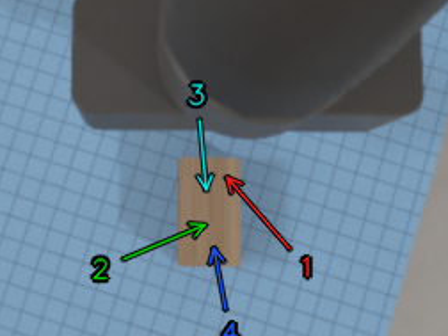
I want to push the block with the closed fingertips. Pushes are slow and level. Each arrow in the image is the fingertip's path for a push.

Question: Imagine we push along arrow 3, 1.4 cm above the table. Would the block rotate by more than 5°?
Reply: No
